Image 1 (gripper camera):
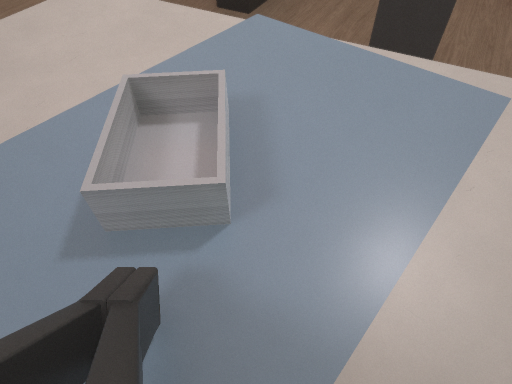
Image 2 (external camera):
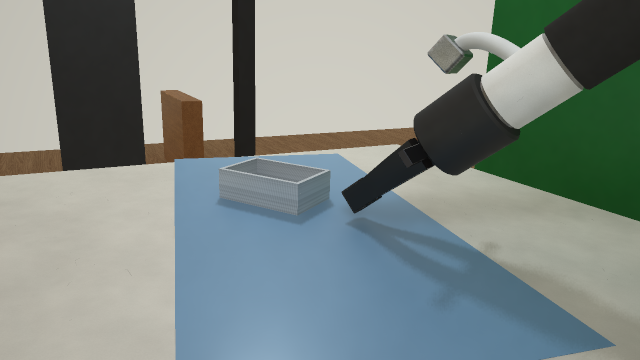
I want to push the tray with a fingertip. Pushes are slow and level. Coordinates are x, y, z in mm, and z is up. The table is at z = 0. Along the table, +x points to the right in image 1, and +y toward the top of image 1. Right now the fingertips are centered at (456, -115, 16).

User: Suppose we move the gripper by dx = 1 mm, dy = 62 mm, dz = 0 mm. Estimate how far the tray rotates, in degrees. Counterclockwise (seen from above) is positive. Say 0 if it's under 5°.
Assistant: 0
